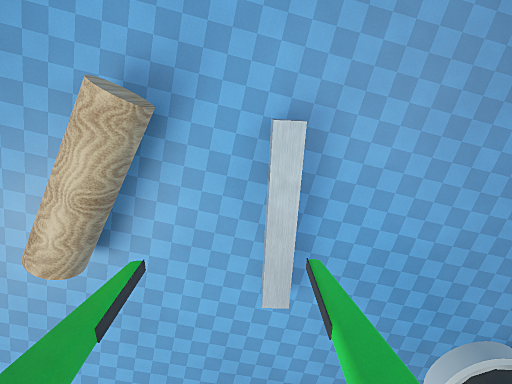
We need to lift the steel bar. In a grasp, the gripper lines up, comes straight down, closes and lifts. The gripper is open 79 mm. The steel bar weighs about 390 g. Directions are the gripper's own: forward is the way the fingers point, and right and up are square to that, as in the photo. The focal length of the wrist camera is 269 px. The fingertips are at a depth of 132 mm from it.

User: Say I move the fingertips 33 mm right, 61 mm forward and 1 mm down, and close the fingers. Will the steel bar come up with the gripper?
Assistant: Yes.

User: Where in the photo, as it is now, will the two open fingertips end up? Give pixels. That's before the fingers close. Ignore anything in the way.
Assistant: [224, 216] and [335, 215]

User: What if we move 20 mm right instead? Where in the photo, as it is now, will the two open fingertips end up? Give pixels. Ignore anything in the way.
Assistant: [185, 264] and [345, 263]

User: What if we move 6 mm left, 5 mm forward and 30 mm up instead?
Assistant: [129, 204] and [295, 203]

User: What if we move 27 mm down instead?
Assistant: [151, 310] and [303, 308]

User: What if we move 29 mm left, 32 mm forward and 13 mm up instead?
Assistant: [113, 214] and [248, 213]

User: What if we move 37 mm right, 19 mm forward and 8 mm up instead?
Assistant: [224, 231] and [367, 230]

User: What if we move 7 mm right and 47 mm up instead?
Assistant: [148, 170] and [328, 170]
